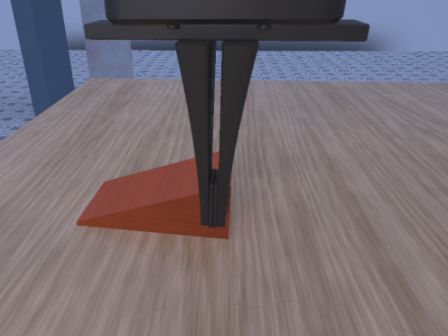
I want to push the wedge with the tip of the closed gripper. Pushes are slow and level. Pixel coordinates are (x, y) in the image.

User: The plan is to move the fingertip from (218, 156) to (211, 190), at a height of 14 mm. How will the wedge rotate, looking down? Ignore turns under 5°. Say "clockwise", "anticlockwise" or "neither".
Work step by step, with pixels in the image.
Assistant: In the image, it goes mostly down.
The center of mass is at (178, 194).
The push's line passes right of the center of mass.
Pushing down, right of the center of mass, turns it clockwise.
Answer: clockwise
